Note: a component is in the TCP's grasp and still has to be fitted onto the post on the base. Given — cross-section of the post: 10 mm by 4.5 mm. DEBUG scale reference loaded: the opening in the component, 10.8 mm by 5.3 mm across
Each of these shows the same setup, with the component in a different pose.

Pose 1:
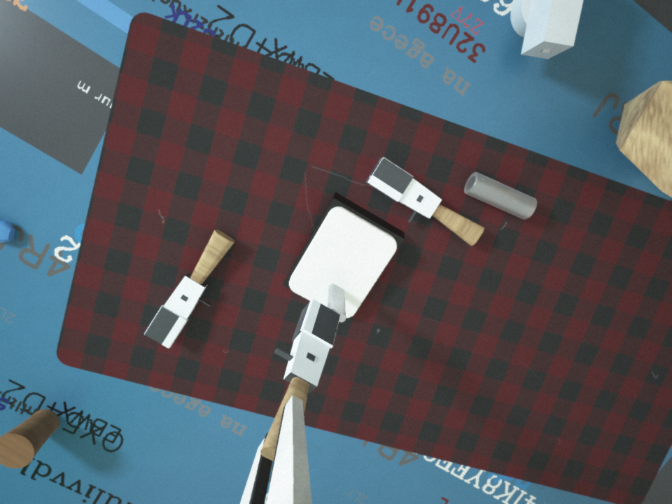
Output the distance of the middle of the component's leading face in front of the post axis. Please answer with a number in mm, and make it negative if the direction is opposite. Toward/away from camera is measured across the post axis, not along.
3

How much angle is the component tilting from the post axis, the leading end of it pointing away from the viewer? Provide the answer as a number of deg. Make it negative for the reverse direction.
-18.7

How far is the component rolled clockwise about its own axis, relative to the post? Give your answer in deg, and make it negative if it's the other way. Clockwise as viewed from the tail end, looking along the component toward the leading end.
3.3

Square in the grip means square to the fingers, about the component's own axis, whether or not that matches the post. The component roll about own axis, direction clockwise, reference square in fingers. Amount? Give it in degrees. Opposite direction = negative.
3.3
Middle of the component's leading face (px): [321, 312]
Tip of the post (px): [336, 315]

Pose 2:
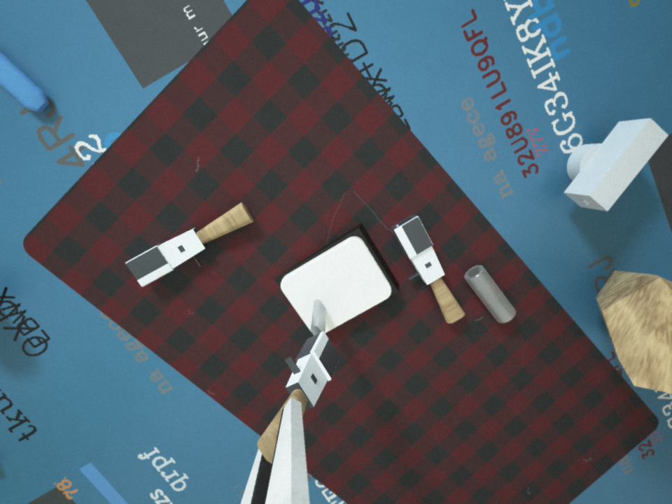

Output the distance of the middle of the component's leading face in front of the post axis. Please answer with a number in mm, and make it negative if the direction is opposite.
-3

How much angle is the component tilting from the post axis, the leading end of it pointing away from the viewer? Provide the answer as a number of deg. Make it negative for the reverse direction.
0.5

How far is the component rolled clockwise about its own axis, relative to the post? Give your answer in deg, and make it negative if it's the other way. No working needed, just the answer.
0.0

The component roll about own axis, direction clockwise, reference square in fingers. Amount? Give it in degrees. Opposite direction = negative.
28.5
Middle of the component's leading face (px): [323, 348]
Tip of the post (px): [317, 333]

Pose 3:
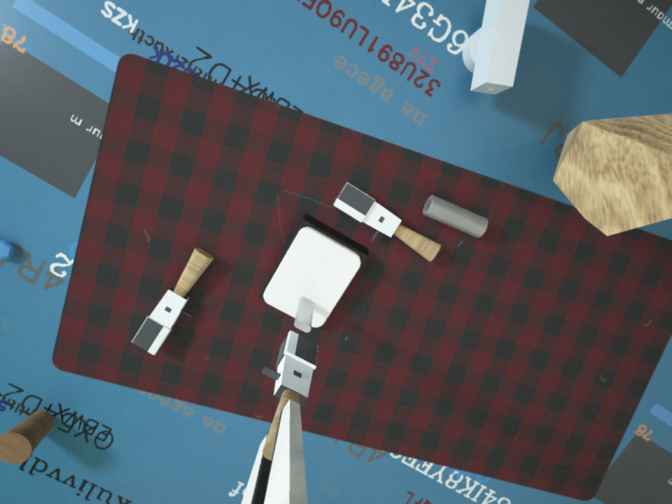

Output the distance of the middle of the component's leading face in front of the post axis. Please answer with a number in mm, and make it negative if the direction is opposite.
0

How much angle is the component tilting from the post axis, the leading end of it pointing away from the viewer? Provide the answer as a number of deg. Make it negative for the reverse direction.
0.0

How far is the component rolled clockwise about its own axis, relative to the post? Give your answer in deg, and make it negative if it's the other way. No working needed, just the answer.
0.0

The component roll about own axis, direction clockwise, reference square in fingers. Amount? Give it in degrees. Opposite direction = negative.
0.0
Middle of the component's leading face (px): [299, 345]
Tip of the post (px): [302, 326]

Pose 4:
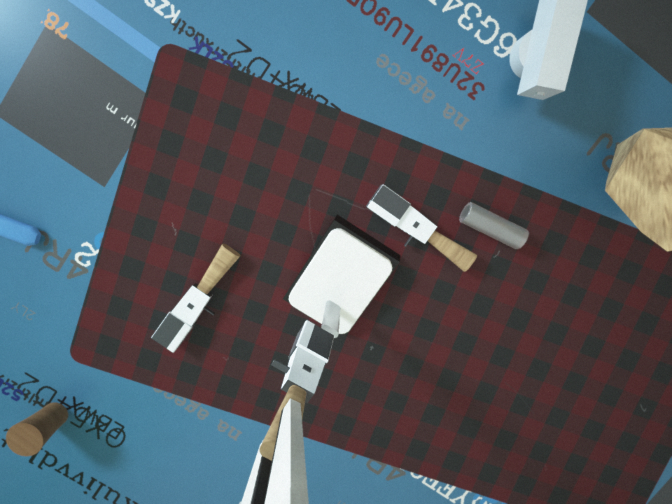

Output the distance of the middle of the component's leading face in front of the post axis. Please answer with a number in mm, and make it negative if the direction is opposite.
2

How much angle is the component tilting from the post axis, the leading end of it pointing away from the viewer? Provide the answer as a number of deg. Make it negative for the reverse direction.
-7.6

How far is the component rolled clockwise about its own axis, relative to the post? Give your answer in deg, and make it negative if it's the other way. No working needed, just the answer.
-2.4

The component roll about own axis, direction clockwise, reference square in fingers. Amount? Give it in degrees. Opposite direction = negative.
0.1
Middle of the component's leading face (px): [315, 334]
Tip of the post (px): [329, 331]

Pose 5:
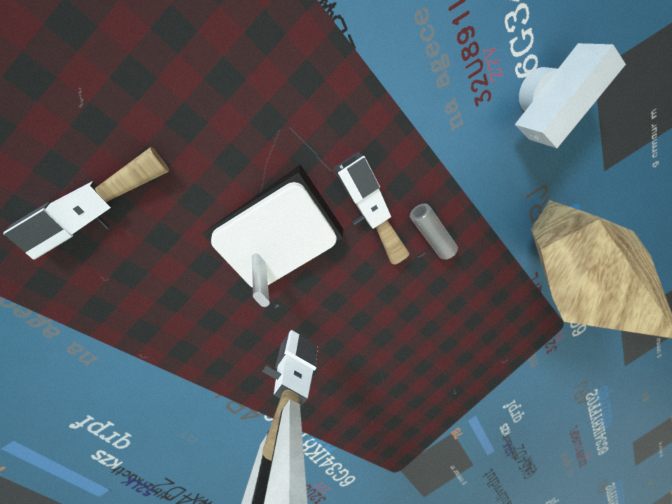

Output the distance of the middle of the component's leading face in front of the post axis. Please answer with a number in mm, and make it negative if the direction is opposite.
-28

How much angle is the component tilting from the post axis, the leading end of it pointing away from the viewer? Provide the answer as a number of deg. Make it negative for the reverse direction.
16.0

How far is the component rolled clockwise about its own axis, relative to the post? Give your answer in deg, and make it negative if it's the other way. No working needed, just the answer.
-25.4

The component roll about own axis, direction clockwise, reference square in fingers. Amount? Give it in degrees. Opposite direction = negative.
3.1
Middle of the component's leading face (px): [299, 345]
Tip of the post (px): [261, 299]

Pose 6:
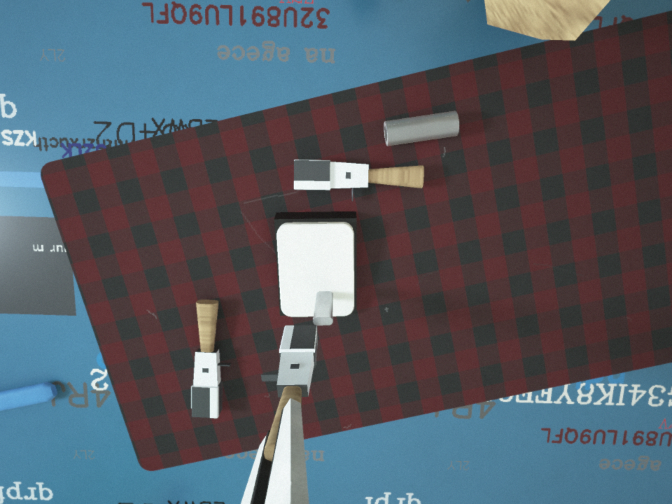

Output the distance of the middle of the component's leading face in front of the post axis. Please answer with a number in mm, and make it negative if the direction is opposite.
-7

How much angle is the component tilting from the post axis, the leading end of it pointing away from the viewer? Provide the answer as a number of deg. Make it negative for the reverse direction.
-5.2

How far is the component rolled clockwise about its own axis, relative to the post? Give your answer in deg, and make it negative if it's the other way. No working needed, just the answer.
-0.5

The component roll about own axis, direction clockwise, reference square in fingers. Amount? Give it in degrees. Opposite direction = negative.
-31.8
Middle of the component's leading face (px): [301, 334]
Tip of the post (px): [322, 321]

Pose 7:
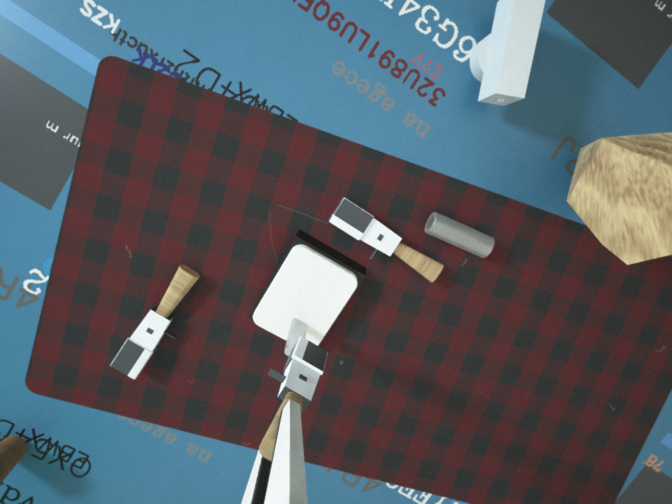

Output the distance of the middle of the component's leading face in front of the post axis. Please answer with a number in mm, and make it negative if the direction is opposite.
4

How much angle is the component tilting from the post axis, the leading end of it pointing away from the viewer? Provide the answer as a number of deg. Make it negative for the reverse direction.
2.5

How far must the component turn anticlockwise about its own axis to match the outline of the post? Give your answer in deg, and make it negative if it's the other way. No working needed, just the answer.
-0.8

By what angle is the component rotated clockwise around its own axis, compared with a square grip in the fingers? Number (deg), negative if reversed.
0.0
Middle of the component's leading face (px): [309, 351]
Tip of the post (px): [293, 354]

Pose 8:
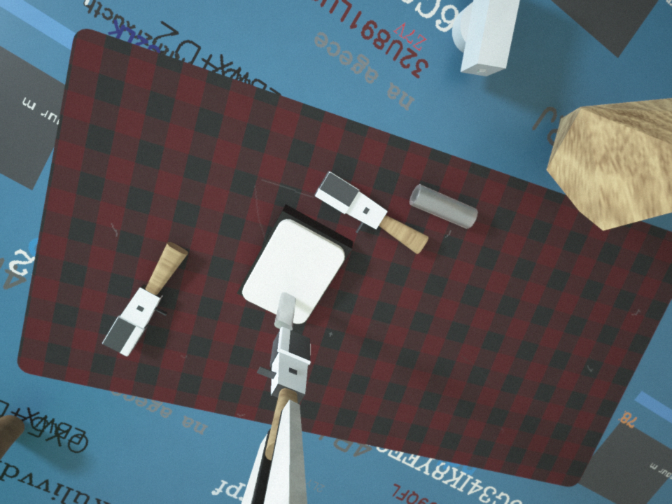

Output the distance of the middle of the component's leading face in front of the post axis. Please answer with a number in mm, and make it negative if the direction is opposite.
-2

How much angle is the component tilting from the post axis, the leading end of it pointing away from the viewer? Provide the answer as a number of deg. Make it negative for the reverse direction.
0.8

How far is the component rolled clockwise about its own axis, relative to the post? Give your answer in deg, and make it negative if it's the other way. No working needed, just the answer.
-2.0

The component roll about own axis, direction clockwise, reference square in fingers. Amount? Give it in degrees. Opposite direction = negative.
-2.1
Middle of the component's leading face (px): [291, 340]
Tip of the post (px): [283, 326]
